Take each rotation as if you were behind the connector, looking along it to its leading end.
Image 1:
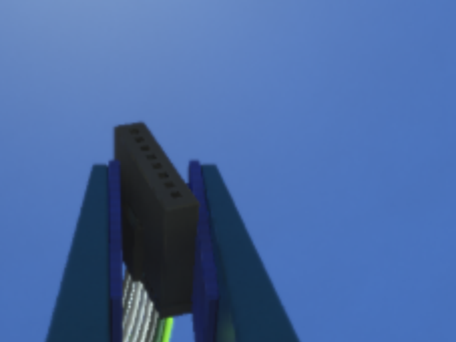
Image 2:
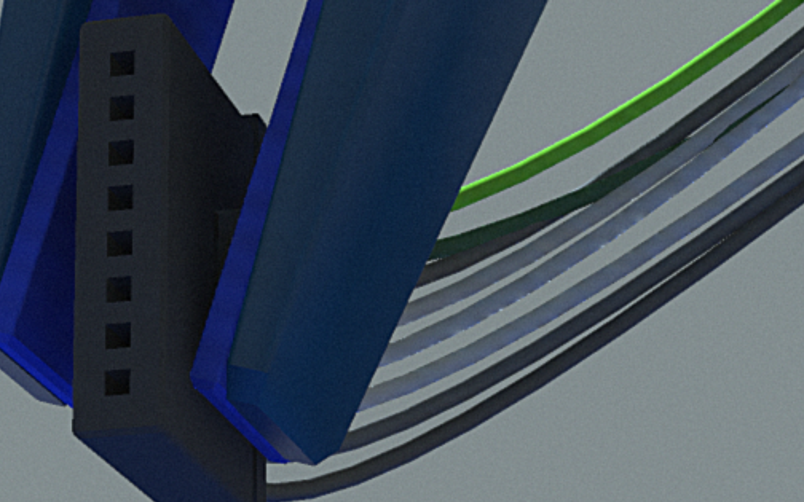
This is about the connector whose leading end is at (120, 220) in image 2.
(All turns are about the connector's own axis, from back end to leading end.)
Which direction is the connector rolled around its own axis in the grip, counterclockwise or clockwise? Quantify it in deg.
Clockwise, 17°
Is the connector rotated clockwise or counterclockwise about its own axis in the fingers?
Clockwise
